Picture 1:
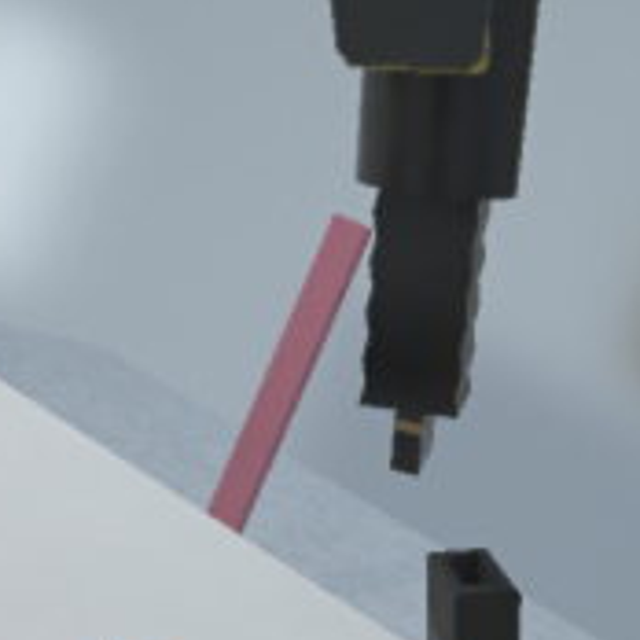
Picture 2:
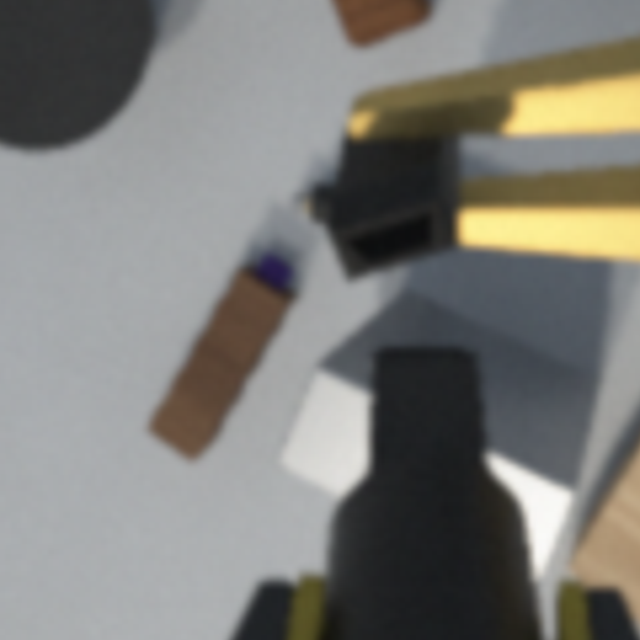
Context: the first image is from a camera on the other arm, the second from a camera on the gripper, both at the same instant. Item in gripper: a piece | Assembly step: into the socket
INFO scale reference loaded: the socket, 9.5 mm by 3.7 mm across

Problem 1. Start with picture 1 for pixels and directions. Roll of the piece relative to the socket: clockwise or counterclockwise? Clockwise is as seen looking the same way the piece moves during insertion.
Clockwise
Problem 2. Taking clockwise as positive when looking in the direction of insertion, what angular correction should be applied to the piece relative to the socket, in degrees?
-21°
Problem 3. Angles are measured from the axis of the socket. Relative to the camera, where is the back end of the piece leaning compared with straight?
Toward the camera
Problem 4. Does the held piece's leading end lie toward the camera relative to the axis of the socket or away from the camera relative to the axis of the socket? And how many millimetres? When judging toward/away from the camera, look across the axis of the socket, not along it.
Toward, 2.6 mm
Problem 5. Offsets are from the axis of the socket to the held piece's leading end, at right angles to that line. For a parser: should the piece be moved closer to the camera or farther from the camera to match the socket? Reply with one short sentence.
It should be moved farther from the camera.
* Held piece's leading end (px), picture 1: (410, 461)
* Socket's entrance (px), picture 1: (472, 569)
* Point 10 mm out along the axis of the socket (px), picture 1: (473, 470)
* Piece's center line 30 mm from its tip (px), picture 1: (443, 114)
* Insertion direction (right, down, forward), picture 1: [-0.01, 0.95, 0.32]
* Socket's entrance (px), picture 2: (393, 240)
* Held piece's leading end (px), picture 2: (422, 360)
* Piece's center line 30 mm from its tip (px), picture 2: (430, 593)
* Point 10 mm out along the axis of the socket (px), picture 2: (388, 298)
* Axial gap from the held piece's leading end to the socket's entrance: 11.6 mm
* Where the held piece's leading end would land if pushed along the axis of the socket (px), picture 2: (426, 288)
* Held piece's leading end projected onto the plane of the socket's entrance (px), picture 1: (411, 579)
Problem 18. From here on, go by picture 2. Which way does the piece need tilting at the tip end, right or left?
Right
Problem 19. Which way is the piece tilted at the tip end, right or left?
Left
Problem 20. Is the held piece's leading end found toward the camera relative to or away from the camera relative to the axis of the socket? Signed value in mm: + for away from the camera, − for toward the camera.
5.2
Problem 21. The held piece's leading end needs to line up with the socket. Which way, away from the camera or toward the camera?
Toward
